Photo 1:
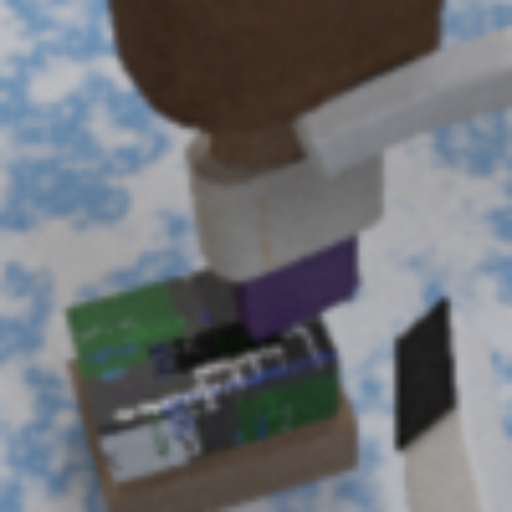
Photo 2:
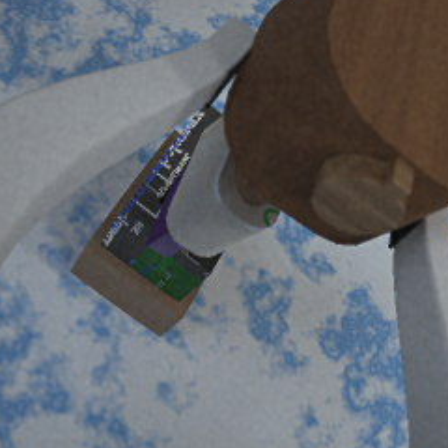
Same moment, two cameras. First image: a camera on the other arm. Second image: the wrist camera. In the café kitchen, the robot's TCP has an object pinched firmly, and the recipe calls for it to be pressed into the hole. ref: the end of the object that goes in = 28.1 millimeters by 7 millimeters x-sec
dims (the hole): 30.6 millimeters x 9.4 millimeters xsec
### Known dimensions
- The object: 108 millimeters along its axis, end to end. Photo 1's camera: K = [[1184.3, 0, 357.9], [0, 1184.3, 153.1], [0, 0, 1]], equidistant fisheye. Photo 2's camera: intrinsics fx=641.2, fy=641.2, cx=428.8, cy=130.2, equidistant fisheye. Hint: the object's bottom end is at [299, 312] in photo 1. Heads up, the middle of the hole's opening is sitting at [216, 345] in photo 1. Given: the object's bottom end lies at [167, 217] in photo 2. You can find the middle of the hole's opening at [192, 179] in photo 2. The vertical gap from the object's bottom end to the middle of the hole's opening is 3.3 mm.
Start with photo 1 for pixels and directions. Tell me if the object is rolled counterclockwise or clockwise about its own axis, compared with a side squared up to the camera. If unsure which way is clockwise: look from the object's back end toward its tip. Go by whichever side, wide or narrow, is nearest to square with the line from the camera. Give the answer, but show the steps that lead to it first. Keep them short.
Across its tip, its midline runs from [253, 332] to [344, 291]
Square to the camera, that would run from [247, 315] to [351, 307]
So it's rolled about 25° counterclockwise
Answer: Counterclockwise
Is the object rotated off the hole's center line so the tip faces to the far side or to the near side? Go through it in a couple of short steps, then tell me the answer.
Tip at [299, 312]
50 mm back along its center line: [286, 144]
If it were straight, that would be at [294, 172]
The difference has a component of 30.7 px to the far side
At about 3.89 px/mm, that's 30.7 / 3.89 = 7.9 mm
Its back end leans asin(7.9 / 50) = 9° that way, so its tip points to the near side
Answer: Near side
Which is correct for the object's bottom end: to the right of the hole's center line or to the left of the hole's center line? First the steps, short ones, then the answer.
Tip at [299, 312], hole at [216, 345]
Gap along the axis ≈ 3.3 mm
Pushed straight in, it lands at [299, 319]
Its miss has a component of 85.5 px right
Scale that way ≈ 4.36 px/mm
Offset = 85.5 / 4.36 = 19.6 mm
Answer: Right
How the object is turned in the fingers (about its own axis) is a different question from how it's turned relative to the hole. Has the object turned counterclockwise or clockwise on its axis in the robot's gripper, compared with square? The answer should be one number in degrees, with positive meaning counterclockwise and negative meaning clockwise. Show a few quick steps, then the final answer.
Across its tip, its midline runs from [253, 332] to [344, 291]
Square in the fingers, that would run from [249, 326] to [348, 297]
So it's rolled about 10° counterclockwise
Answer: 10
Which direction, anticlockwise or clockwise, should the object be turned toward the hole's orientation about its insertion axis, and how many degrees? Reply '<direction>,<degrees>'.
clockwise,10
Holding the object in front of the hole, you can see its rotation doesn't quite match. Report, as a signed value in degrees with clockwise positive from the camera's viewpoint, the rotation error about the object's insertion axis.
-10 degrees
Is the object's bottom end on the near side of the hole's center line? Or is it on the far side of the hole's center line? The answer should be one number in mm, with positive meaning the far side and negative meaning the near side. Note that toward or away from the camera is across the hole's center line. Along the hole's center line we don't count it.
4.8
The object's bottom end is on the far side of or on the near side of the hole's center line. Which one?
Far side
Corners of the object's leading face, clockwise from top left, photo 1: [247, 324], [338, 283], [351, 300], [259, 341]
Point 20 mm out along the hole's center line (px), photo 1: [209, 296]
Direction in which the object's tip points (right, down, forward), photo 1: [0.02, 0.76, 0.65]
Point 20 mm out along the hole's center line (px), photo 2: [216, 149]
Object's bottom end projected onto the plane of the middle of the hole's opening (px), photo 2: [163, 222]
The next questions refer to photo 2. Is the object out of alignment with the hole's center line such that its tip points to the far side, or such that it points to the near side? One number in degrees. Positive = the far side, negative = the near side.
1
